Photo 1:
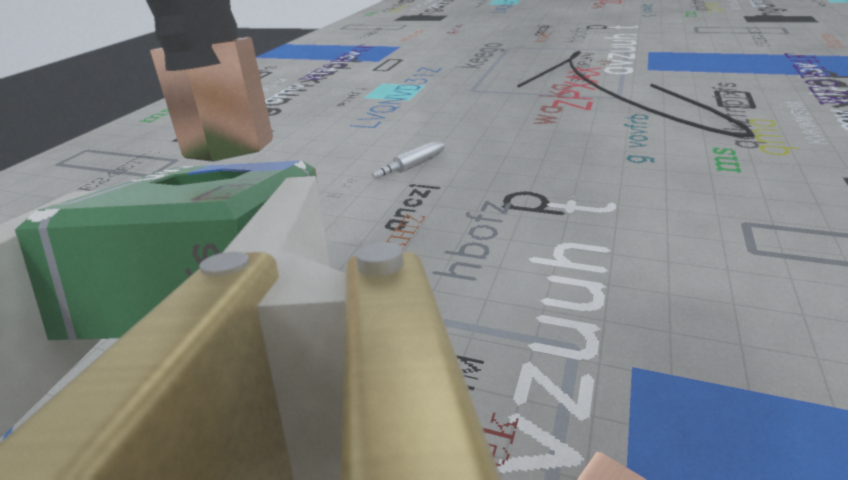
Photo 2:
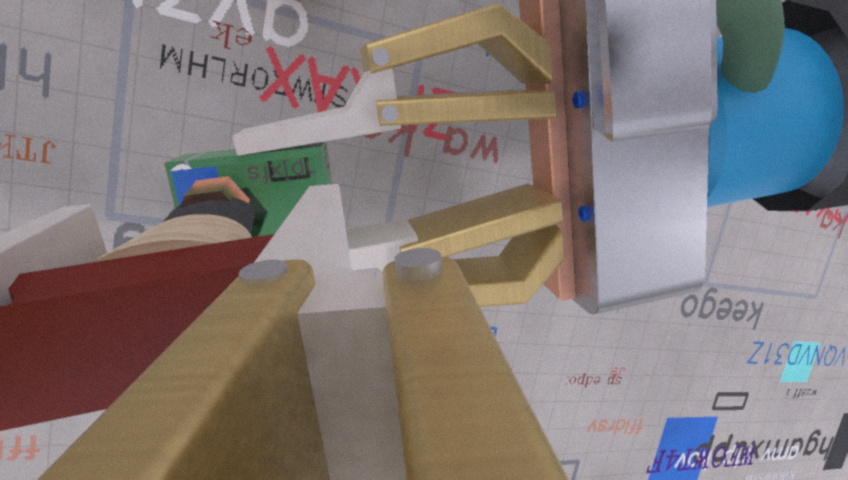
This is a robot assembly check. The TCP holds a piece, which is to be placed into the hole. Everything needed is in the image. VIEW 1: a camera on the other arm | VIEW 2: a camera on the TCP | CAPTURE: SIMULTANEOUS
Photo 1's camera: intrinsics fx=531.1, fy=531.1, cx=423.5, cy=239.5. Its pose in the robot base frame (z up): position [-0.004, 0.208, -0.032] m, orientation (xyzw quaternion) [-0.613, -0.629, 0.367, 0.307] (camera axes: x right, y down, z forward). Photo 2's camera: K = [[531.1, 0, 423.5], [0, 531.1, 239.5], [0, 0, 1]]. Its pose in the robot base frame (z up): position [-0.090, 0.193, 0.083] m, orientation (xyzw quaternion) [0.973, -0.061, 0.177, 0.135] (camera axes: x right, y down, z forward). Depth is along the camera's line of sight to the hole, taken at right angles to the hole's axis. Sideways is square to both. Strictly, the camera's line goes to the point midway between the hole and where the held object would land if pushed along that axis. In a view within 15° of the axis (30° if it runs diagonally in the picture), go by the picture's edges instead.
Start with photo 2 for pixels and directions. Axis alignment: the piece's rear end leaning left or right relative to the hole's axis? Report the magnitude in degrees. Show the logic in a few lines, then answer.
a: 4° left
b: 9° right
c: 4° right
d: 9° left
Leading end at (218,203)
50 mm back along its center line: (185,268)
If it were straight, that would be at (140,266)
The difference has a component of 43.1 px right
At about 5.66 px/mm, that's 43.1 / 5.66 = 7.6 mm
Its rear end leans asin(7.6 / 50) = 9° that way, so its leading end points left
=> b
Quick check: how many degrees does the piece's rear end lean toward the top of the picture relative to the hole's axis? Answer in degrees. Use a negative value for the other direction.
-1
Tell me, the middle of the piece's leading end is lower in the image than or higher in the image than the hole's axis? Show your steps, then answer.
Leading end at (218,203), hole at (236,215)
Gap along the axis ≈ 4.3 mm
Pushed straight in, it lands at (223,199)
Its miss has a component of 15.9 px toward the top of the picture
Scale that way ≈ 3.49 px/mm
Offset = 15.9 / 3.49 = 4.6 mm
=> higher
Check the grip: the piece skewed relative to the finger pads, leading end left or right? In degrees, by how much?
14° left
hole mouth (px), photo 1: (201,176)
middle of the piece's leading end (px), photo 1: (230,149)
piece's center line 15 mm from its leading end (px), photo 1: (208,64)
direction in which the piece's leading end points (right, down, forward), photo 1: [0.10, 0.90, 0.42]
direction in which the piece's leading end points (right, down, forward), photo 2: [-0.24, -0.30, 0.92]
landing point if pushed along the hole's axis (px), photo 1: (233,172)
